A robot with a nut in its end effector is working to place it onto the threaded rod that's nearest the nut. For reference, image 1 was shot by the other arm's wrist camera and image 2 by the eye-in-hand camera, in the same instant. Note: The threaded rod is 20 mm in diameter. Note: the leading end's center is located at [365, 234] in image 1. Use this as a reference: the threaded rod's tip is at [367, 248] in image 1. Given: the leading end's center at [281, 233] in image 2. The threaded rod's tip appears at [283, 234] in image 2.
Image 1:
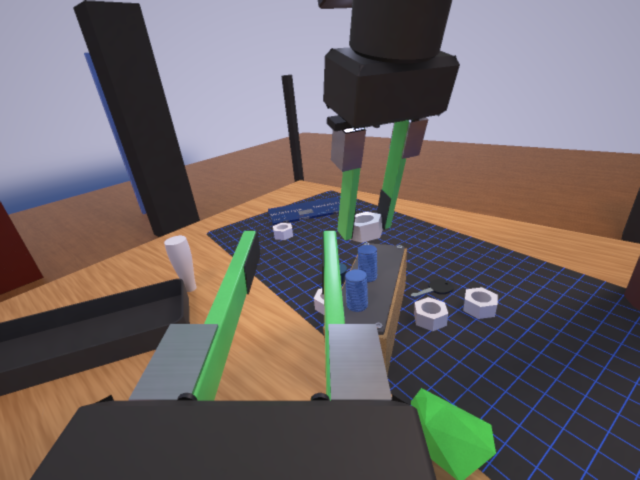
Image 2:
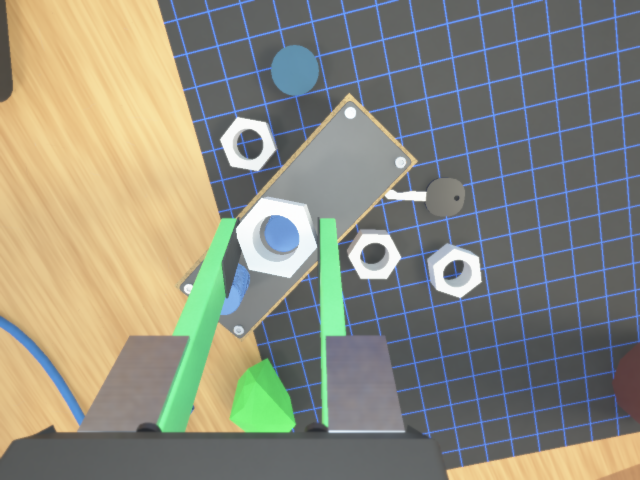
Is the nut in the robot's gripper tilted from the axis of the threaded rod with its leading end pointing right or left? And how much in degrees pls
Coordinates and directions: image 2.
Right, 3.4°
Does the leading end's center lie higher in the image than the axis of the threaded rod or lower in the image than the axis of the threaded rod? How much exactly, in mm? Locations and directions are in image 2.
Higher, 4 mm
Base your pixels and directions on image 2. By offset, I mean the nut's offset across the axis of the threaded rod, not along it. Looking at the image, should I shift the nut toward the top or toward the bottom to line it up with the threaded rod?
Shift it toward the bottom of the image.
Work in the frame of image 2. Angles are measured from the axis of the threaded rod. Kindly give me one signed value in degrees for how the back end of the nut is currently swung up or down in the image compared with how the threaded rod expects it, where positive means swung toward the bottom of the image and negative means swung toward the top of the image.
-4.9°
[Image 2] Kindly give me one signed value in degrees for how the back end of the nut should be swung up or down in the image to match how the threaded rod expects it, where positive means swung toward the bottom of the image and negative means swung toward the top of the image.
+4.9°
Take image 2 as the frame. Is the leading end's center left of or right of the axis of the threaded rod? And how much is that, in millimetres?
0 mm
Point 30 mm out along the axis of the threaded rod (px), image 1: [366, 221]
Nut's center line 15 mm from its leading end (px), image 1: [363, 220]
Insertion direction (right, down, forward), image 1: [0.09, 0.88, 0.47]
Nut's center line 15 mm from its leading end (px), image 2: [276, 237]
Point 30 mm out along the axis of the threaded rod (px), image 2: [278, 248]
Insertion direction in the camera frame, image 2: [0.00, -0.22, 0.98]
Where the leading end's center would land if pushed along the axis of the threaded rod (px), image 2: [283, 227]
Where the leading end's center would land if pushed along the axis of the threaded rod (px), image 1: [365, 247]
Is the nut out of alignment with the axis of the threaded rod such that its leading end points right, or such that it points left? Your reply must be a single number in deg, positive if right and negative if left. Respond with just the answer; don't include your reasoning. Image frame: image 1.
+5.4
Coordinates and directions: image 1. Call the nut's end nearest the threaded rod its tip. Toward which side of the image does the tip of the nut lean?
Right
